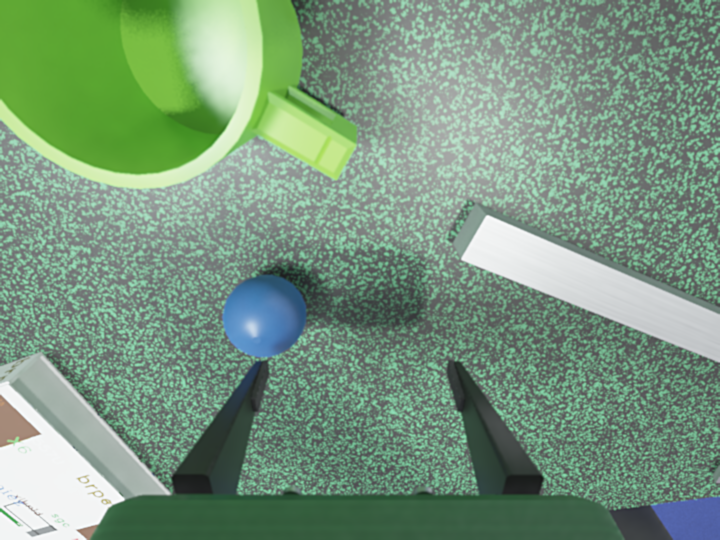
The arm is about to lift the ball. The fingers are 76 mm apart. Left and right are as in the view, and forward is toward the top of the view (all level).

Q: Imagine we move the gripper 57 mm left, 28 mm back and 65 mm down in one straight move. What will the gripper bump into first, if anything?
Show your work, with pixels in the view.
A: Path of the gripper's tip: (358, 366) to (264, 331)
Height above the table: 47 mm to -18 mm
After 15 mm, a finger hits the ball at (252, 352).
Answer: The ball
